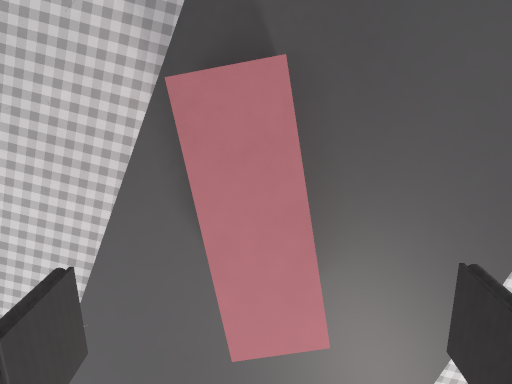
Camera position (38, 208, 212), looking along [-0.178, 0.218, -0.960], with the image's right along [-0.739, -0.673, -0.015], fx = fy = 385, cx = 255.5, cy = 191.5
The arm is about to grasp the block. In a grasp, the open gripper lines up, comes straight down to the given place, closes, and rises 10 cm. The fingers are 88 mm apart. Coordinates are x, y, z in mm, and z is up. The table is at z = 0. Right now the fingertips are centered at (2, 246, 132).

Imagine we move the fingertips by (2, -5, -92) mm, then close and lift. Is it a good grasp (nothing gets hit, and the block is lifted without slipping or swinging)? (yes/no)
yes
